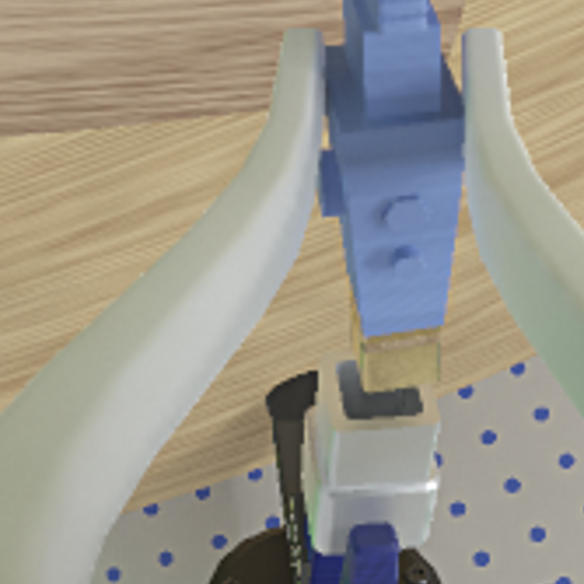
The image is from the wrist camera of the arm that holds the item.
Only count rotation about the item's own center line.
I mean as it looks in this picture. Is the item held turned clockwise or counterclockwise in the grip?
counterclockwise
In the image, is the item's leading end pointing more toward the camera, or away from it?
away
